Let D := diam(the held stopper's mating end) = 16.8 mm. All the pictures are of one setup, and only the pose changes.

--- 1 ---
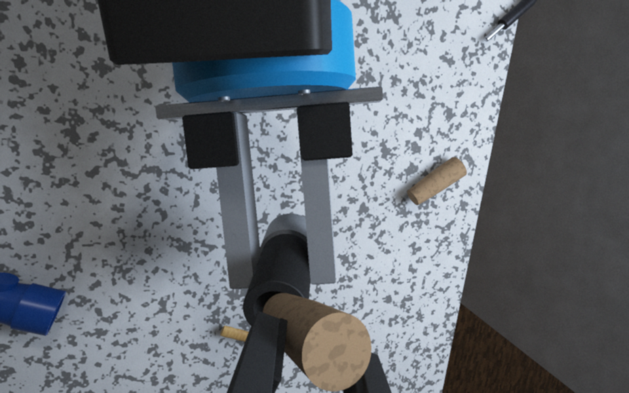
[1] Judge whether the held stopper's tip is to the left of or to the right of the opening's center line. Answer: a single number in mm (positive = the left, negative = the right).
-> -3
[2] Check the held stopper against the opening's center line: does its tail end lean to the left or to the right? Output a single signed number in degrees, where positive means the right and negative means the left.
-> 18
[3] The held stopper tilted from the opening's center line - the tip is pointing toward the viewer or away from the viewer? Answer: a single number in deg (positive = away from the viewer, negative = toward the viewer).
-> 27
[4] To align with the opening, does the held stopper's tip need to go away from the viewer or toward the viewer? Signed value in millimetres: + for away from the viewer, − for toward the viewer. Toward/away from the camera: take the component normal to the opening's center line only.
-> 14
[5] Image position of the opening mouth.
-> [275, 310]

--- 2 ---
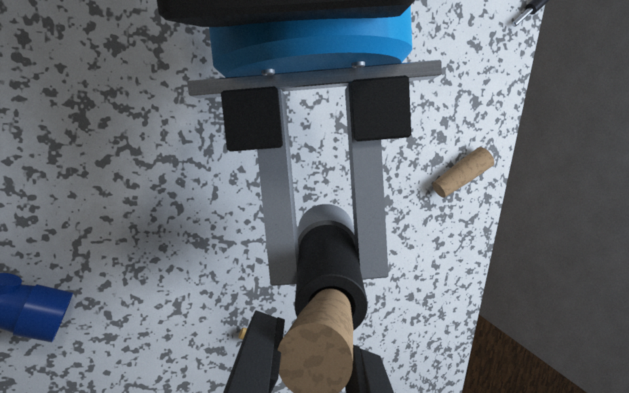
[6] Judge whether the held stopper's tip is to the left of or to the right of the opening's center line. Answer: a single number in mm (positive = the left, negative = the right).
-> 0
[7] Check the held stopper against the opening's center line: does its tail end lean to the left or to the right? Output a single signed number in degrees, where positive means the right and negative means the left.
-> -6
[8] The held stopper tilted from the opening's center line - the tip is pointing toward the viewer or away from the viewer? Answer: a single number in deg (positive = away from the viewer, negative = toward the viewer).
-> 19
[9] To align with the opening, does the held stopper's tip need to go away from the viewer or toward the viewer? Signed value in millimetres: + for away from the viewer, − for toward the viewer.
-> 2
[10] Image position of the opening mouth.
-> [331, 307]

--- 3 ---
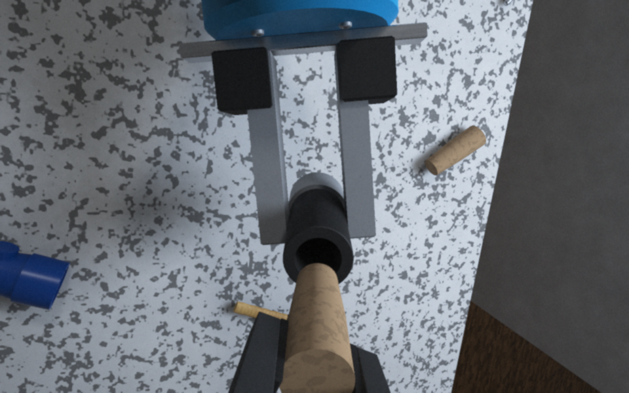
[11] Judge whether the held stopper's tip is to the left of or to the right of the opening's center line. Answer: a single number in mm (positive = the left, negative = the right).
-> 0
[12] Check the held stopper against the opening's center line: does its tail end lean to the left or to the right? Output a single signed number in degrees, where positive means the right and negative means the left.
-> -1
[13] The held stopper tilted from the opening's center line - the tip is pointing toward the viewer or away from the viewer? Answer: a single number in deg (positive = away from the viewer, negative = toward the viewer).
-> 0
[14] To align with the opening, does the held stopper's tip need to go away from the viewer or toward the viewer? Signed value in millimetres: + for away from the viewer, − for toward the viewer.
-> -2
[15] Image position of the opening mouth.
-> [318, 259]

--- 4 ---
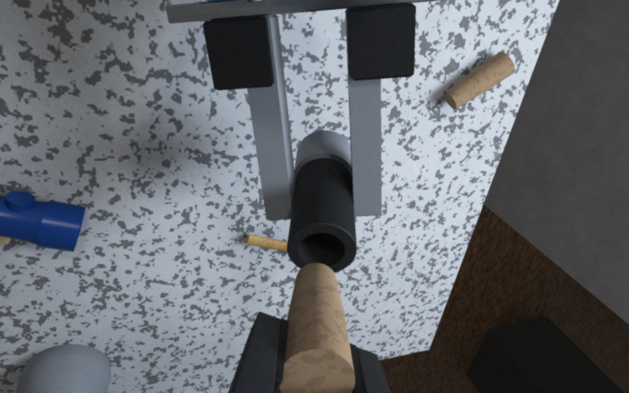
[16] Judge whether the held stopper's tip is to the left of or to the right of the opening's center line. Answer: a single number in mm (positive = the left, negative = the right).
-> 2
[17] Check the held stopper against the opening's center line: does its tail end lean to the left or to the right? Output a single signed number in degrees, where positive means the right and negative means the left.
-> 2
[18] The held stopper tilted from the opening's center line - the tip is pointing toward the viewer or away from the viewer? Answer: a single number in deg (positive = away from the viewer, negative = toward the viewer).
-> 17
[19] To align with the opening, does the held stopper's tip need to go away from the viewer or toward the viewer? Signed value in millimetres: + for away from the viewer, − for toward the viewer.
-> 1
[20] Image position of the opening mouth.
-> [321, 250]

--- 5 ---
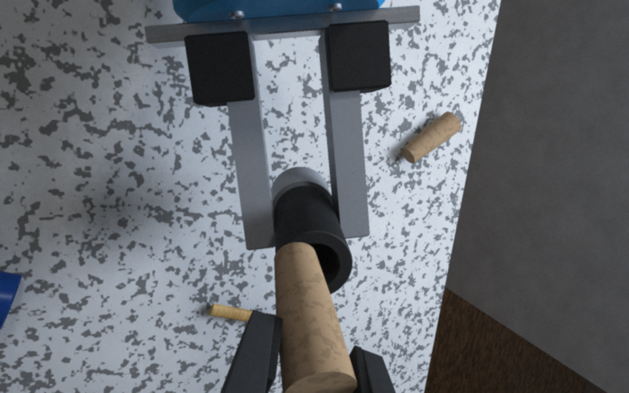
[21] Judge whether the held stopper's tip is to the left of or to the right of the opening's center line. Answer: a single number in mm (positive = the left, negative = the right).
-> 6
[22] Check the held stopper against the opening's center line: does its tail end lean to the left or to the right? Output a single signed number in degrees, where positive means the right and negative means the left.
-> 2
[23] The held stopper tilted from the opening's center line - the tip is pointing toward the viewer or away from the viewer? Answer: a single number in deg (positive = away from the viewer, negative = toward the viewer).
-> -16
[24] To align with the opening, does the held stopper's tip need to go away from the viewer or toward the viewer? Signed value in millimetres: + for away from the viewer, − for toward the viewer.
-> 6
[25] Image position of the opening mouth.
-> [314, 266]
